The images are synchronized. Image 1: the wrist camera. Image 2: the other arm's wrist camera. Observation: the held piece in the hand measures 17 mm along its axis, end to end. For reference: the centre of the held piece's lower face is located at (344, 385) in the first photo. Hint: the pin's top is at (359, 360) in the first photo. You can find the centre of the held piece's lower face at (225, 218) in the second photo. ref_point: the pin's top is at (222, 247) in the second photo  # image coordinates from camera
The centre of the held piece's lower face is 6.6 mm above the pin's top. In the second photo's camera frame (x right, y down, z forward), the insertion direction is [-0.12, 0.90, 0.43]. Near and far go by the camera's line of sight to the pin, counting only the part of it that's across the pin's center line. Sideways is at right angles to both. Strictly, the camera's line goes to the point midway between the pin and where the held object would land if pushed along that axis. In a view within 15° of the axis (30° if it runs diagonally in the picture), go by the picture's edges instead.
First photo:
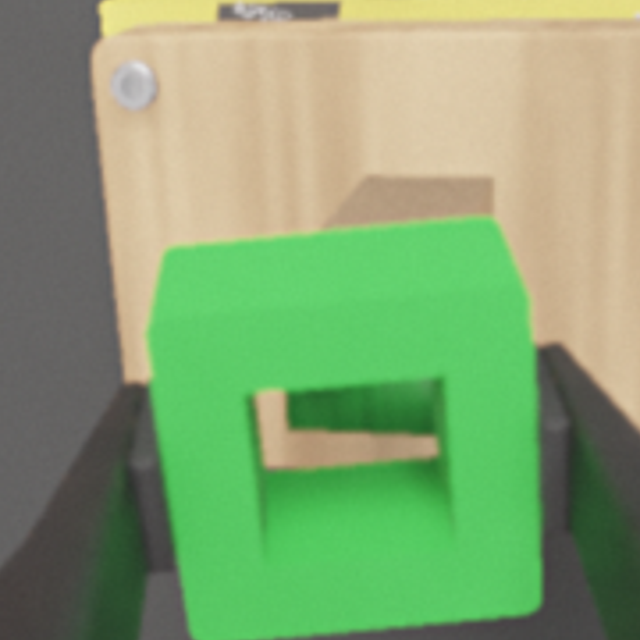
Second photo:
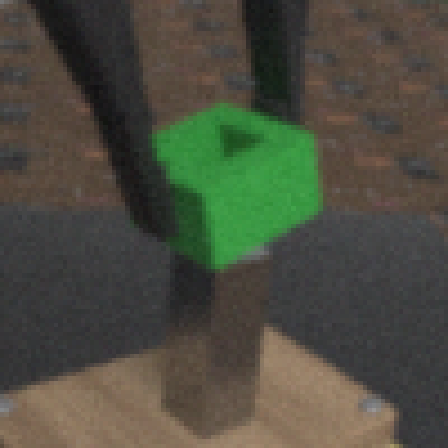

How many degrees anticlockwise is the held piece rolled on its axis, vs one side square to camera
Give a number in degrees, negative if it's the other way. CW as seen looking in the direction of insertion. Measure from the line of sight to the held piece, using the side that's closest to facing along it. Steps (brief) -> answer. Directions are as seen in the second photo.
Across its leading end, its midline runs from (170, 248) to (276, 190)
Square to the camera, that would run from (156, 229) to (294, 206)
So it's rolled about 36° anticlockwise
Answer: +36
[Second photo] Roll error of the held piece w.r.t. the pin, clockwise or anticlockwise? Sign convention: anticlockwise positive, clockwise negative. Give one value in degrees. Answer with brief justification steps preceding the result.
Across its leading end, its midline runs from (170, 248) to (276, 190)
Matched to the pin, that would run from (169, 247) to (278, 190)
So it's rolled about 2° anticlockwise
Answer: +2
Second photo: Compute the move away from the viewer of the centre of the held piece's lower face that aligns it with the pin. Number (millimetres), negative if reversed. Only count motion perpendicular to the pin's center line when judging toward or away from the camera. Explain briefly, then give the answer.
The second photo: leading end at (225, 218), pin at (222, 247)
The first photo: leading end at (344, 385), pin at (359, 360)
Let g be the gap along the axis, d the offset away from the second photo's camera, and s the offset to the right in the second photo
s ≈ 0.0 mm
In the second photo it looks 6.0 mm out along the axis: 0.91 g + 0.42 d = 6.0
In the first photo it looks 2.6 mm out along the axis: 0.39 g + 0.91 d - 0.16 s = 2.6
Solving: g = 6.6 mm, d = 0.0 mm
Answer: 0.0
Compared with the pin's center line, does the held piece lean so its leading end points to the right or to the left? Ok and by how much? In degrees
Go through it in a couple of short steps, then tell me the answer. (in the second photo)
Leading end at (225, 218)
10 mm back along its center line: (218, 174)
If it were straight, that would be at (229, 172)
The difference has a component of 11.3 px to the left
At about 5.02 px/mm, that's 11.3 / 5.02 = 2.3 mm
Its rear end leans asin(2.3 / 10) = 13° that way, so its leading end points to the right
Answer: right, 13°
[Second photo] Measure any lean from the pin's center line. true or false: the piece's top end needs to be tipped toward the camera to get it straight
false
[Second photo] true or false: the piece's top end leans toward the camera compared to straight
true
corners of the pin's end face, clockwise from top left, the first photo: (276, 280), (437, 284), (440, 437), (285, 431)
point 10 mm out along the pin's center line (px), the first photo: (336, 399)
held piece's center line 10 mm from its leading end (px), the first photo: (349, 436)
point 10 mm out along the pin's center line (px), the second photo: (226, 202)
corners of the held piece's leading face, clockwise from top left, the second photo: (128, 226), (232, 172), (324, 209), (216, 271)
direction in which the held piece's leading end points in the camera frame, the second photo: [0.10, 0.84, 0.53]
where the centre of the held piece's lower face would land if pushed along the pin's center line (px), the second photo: (222, 247)
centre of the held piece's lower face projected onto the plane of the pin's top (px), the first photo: (359, 360)
